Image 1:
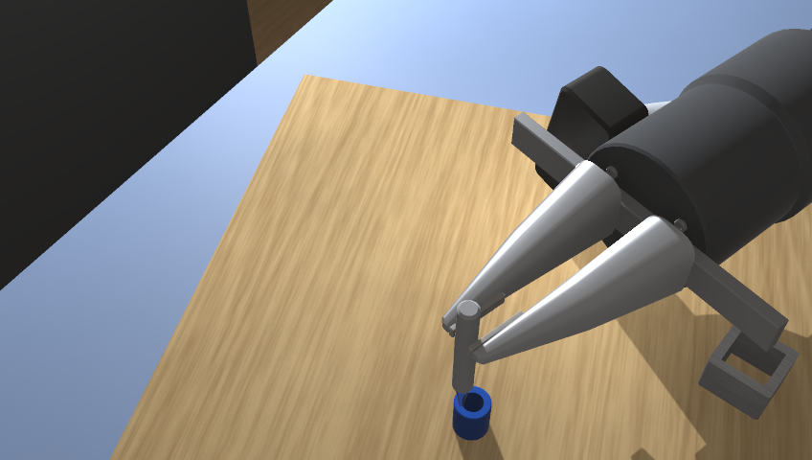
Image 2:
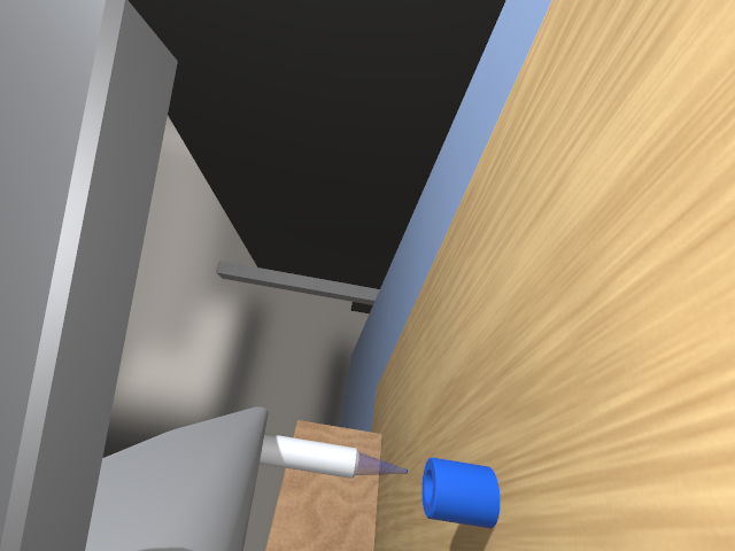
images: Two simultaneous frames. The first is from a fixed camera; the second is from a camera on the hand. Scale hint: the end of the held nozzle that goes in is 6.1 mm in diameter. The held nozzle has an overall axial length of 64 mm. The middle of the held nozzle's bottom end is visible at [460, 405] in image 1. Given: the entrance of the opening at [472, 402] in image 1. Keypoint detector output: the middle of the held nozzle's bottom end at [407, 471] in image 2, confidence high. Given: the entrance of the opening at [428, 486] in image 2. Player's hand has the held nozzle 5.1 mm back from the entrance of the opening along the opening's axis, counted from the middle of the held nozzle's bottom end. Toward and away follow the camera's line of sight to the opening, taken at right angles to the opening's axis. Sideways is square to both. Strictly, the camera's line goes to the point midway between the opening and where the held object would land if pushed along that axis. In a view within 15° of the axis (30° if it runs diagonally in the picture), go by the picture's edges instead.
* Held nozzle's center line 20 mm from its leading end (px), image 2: [341, 460]
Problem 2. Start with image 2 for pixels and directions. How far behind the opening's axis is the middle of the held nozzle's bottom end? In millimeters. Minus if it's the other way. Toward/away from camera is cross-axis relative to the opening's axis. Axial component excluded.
6
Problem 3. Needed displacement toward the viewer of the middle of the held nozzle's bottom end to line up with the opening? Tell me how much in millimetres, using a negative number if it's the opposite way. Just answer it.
6
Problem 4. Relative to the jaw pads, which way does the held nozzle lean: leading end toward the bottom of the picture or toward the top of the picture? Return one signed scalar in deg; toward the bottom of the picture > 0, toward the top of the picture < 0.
0
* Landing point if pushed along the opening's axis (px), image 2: [423, 474]
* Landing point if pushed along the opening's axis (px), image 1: [460, 412]
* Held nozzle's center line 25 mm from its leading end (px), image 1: [463, 371]
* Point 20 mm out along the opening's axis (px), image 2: [358, 475]
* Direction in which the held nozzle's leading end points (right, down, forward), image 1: [0.00, 0.65, 0.76]
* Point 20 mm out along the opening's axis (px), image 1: [475, 375]
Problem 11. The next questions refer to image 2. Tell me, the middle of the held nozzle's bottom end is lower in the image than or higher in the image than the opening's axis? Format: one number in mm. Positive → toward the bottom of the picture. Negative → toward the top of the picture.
-3
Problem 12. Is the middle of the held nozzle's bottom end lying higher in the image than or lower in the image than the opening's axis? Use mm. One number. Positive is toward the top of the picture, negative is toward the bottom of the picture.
3
